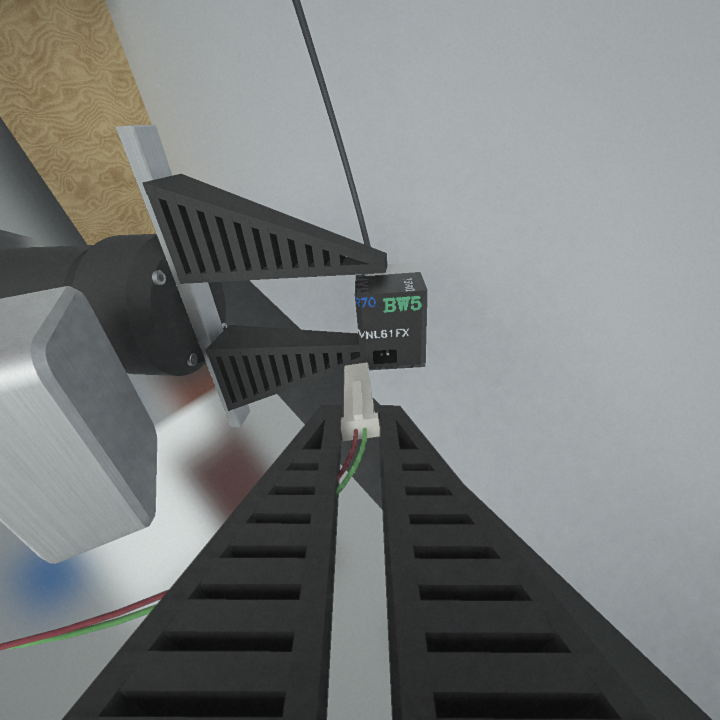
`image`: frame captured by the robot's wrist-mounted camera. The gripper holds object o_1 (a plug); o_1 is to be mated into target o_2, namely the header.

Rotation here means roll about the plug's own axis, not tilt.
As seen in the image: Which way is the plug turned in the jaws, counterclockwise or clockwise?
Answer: Counterclockwise
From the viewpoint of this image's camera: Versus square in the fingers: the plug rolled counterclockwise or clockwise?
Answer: Counterclockwise
